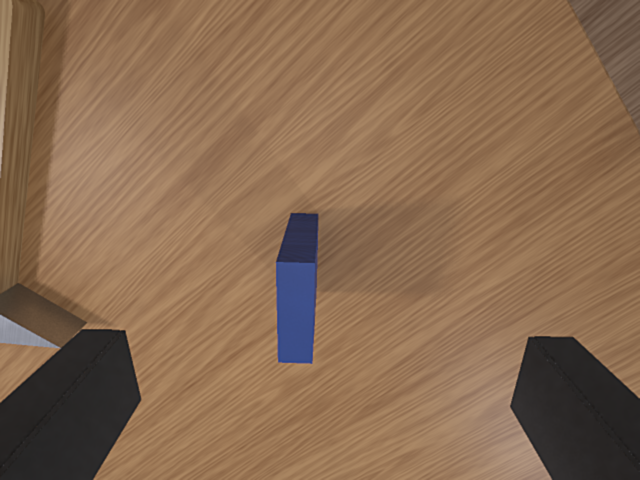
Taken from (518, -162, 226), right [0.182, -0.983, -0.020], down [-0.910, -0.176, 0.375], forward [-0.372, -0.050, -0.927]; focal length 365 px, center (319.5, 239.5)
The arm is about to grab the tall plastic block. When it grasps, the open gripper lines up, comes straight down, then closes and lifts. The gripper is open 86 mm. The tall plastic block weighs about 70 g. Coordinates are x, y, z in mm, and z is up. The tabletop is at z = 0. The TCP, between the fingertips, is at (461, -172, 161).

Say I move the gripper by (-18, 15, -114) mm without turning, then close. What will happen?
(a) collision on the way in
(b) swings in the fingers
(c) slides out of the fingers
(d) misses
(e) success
e
